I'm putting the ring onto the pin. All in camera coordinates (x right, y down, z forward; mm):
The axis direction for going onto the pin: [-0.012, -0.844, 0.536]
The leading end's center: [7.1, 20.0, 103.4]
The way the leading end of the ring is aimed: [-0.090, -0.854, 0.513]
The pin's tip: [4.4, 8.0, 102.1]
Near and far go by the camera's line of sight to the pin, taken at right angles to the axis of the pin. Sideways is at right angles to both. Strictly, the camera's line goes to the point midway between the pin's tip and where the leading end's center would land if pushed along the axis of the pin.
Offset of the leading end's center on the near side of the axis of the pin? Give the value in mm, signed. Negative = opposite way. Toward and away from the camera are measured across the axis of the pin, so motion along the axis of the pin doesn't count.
-7.7
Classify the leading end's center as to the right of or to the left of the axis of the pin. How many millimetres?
right, 2.1 mm
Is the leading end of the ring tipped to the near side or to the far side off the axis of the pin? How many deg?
near side, 2°
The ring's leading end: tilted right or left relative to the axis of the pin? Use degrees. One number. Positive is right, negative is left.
-4
